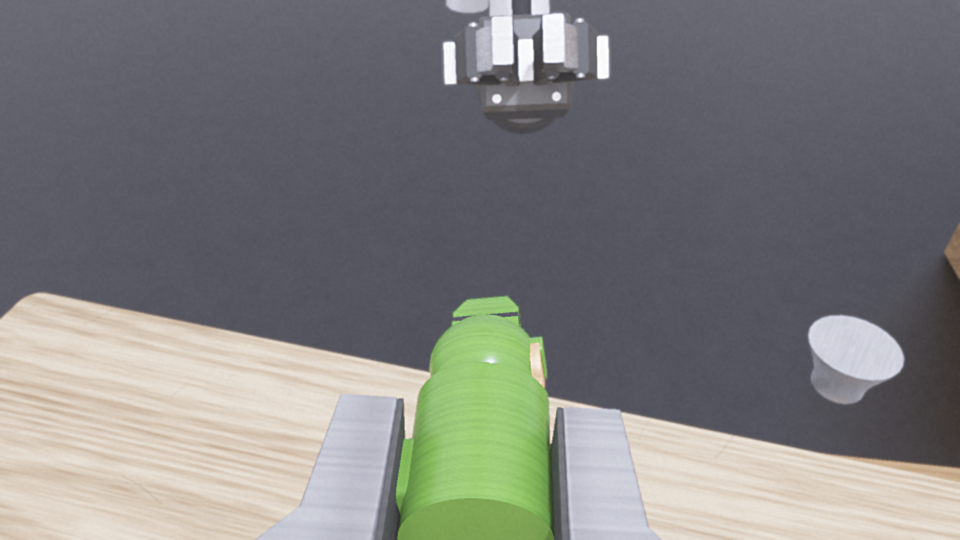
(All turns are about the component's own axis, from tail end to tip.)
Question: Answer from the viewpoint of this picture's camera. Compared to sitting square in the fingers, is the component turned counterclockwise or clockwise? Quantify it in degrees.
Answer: Counterclockwise, 11 degrees
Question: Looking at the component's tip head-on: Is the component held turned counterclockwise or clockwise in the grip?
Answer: Clockwise
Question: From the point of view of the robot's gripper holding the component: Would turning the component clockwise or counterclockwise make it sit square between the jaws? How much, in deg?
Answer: Clockwise, 11 degrees
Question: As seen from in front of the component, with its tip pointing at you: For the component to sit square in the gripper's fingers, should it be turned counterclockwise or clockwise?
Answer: Counterclockwise
